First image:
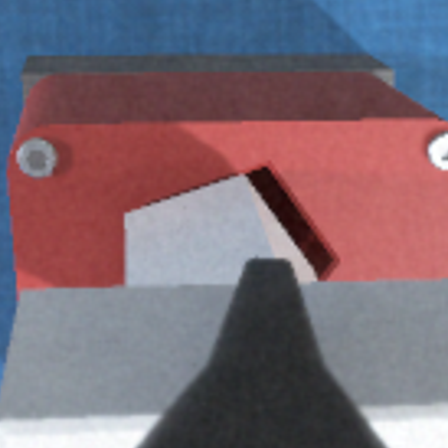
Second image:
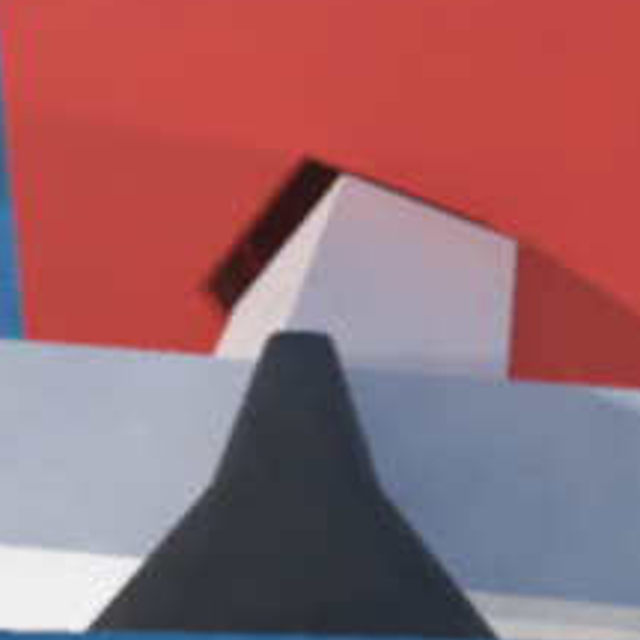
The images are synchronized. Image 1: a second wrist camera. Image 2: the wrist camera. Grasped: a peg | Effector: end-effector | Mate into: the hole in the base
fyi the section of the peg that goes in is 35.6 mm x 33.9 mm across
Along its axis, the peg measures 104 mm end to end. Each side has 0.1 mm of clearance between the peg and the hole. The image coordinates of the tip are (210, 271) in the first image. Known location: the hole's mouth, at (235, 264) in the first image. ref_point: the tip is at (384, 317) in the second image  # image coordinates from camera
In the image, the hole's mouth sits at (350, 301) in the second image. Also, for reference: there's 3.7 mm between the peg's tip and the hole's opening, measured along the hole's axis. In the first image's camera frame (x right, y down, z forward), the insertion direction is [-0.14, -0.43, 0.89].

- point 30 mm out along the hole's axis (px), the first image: (257, 321)
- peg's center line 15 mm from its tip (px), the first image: (217, 302)
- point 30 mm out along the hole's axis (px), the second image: (311, 413)
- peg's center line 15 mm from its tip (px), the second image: (372, 367)
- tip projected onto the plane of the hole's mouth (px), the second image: (388, 305)
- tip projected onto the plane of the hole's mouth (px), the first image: (208, 264)
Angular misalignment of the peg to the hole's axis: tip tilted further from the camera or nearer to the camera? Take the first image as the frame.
nearer
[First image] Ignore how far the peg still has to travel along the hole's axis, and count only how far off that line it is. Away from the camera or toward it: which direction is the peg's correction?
Away from the camera.
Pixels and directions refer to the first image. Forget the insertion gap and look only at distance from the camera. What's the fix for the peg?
Move it away from the camera.
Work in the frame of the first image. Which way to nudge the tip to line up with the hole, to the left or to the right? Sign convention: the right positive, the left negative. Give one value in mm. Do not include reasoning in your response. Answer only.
+4.6
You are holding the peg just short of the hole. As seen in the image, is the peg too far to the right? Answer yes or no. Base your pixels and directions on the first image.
No
